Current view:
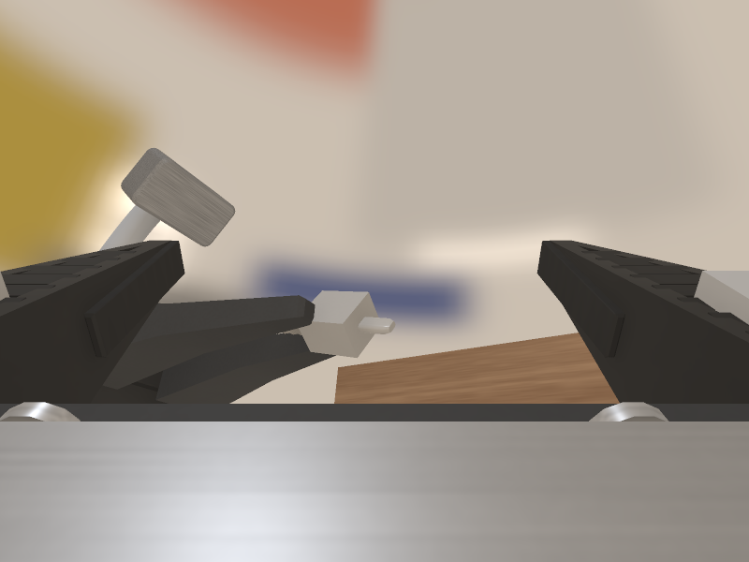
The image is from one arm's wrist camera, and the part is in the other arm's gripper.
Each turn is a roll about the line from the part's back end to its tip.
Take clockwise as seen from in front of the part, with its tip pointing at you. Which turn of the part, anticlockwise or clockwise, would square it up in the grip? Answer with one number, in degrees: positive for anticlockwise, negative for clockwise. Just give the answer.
+30
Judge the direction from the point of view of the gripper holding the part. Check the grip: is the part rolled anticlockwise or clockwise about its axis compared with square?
Anticlockwise
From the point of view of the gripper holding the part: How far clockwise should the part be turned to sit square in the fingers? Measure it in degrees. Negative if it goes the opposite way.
+30
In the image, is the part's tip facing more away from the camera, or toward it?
Toward
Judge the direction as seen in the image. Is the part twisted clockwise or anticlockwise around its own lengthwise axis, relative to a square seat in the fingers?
Clockwise
